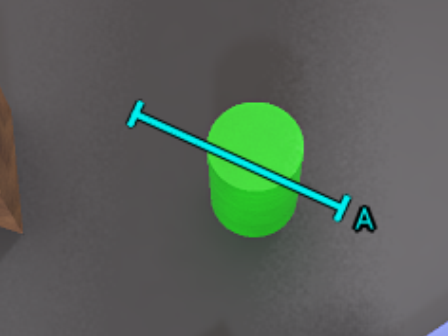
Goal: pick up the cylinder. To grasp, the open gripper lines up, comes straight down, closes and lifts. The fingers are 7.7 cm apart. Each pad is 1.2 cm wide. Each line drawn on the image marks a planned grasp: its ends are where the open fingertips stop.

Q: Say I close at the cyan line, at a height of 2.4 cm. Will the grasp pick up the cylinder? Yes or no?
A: Yes
